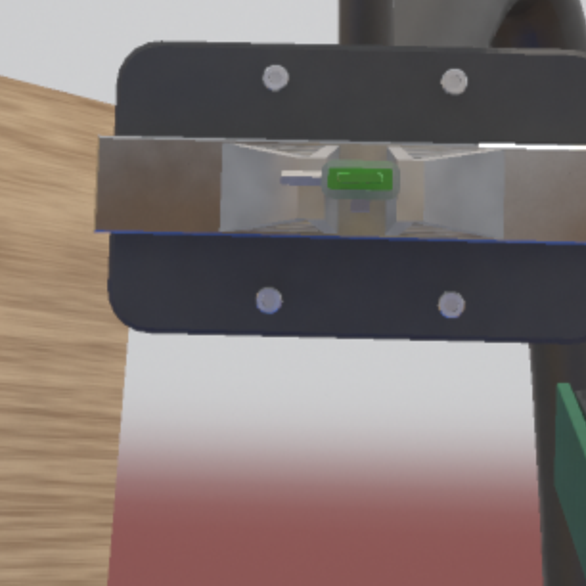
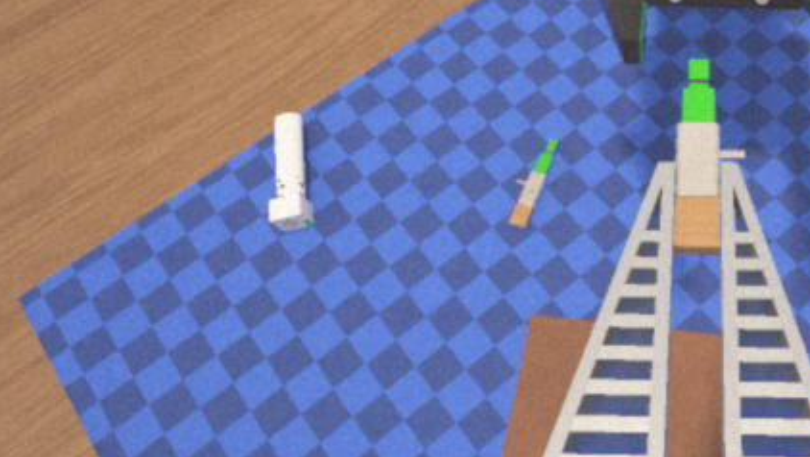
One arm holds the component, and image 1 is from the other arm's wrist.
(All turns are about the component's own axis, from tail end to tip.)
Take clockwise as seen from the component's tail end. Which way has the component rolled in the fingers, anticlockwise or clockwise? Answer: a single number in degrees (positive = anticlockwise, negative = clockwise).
0
